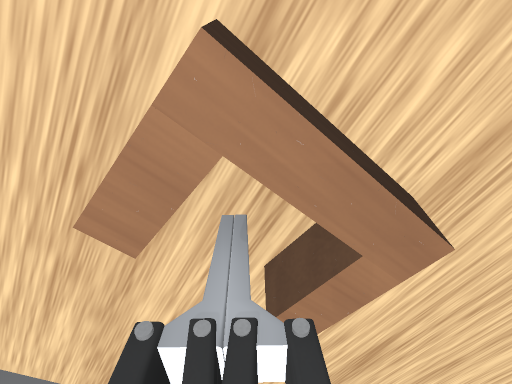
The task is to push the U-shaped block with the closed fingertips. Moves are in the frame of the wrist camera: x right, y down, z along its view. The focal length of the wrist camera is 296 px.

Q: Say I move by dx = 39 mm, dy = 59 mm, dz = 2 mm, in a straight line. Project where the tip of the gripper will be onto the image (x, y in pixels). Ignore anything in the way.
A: (326, 368)

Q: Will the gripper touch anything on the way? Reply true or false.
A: true

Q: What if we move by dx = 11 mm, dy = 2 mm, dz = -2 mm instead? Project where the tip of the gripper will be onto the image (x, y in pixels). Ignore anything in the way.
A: (260, 237)
